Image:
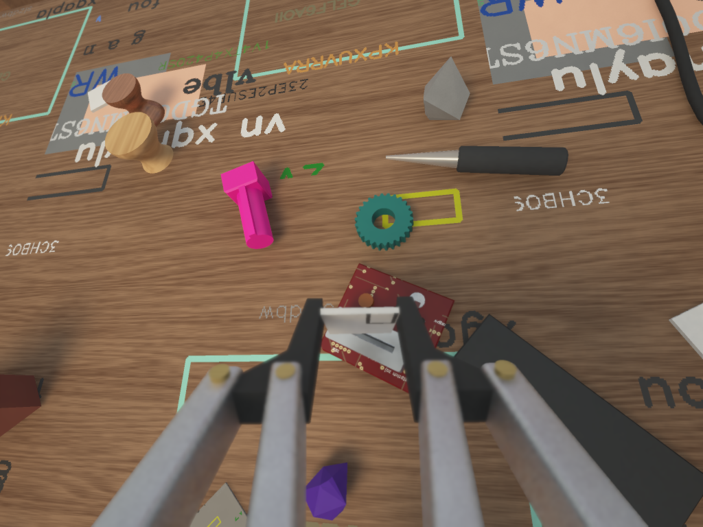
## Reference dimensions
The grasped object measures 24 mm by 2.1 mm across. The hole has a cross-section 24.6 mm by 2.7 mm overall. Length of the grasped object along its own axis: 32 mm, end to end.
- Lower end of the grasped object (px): (360, 331)
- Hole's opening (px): (367, 337)
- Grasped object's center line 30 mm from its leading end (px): (359, 312)
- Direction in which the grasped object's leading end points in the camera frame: [0.03, 0.38, 0.93]
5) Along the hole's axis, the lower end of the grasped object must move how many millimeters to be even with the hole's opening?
Can't tell exactly from nearly end-on: probably 7 to 23 mm. A look from the side would help.
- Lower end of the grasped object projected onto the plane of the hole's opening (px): (367, 337)
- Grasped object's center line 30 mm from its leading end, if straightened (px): (343, 316)
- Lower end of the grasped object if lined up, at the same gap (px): (360, 331)
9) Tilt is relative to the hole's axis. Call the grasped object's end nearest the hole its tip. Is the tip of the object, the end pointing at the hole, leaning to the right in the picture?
No
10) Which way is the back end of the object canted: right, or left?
It's canted right.
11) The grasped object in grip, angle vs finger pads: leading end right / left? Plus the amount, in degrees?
0°
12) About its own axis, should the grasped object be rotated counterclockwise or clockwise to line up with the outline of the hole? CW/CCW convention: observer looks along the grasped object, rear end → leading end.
Clockwise
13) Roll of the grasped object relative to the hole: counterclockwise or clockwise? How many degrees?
Counterclockwise, 27°
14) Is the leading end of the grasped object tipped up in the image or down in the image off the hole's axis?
Down
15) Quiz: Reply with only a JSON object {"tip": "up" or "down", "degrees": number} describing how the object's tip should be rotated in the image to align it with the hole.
{"tip": "up", "degrees": 2}
